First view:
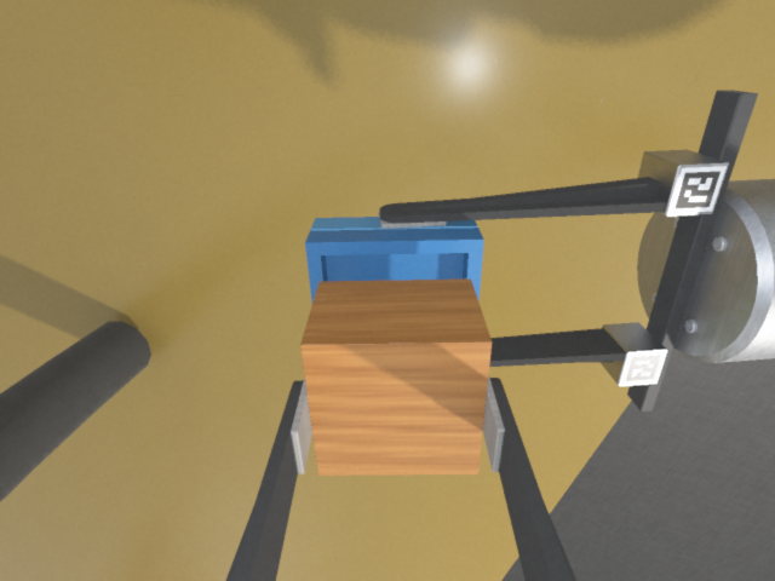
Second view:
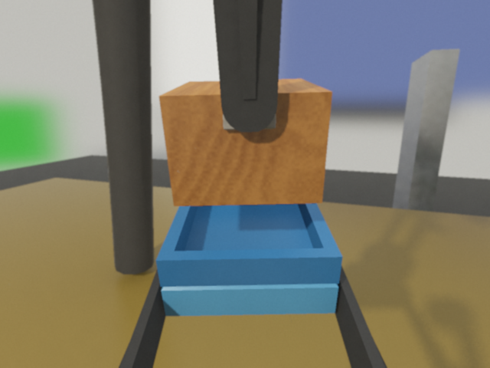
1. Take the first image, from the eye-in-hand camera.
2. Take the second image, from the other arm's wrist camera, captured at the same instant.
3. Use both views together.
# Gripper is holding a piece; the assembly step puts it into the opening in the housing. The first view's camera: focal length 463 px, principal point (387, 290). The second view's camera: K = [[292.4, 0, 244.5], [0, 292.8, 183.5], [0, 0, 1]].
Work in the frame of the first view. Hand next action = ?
It's lined up and straight, so slide it straight in.
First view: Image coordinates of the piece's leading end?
(395, 342)
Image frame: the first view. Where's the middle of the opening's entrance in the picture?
(395, 317)
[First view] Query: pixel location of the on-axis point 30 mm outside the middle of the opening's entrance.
(396, 374)
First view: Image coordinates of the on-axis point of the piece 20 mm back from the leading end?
(396, 385)
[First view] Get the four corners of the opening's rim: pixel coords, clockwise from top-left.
(320, 255), (468, 252), (460, 370), (332, 372)
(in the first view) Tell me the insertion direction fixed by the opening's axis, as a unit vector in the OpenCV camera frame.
[0.01, -0.48, 0.88]
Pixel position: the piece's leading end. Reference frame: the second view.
(247, 176)
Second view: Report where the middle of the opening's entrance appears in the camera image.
(247, 212)
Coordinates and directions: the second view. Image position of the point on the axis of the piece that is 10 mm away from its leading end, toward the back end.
(246, 149)
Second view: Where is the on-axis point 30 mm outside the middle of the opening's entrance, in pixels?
(246, 135)
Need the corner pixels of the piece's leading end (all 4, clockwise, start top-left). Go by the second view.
(196, 158), (297, 156), (322, 203), (173, 206)
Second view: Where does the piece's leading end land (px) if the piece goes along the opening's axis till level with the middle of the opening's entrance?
(247, 212)
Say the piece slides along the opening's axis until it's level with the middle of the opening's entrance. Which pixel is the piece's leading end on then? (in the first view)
(395, 317)
